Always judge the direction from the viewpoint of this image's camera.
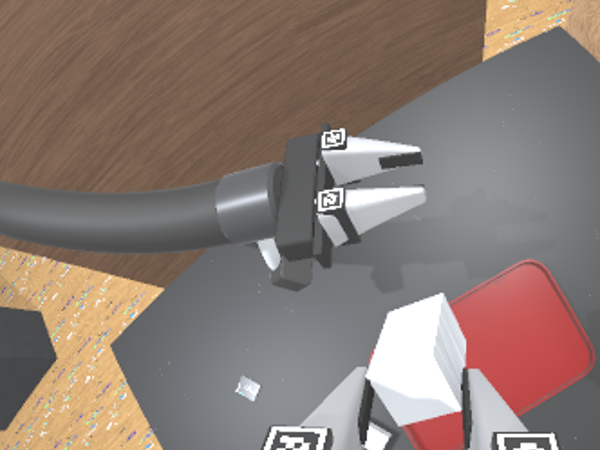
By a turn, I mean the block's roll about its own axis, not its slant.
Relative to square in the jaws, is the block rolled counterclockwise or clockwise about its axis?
Counterclockwise

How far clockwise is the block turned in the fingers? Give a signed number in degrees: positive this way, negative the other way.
-25
